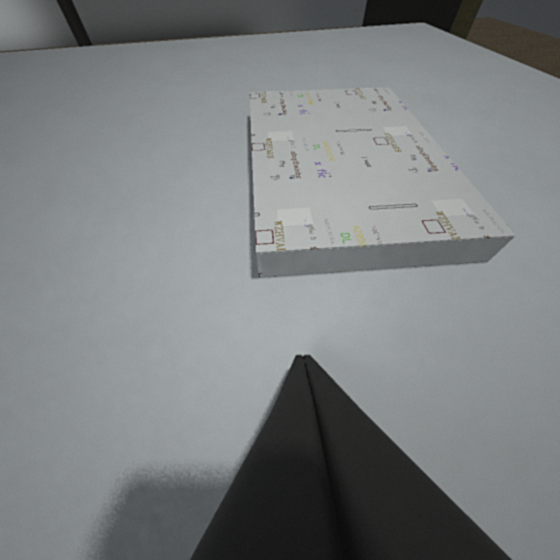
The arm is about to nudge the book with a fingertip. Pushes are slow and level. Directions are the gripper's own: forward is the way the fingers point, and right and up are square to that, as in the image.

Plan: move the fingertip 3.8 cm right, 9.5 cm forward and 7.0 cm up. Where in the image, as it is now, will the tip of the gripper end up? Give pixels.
(345, 191)

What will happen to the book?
It slides along with almost no turn.
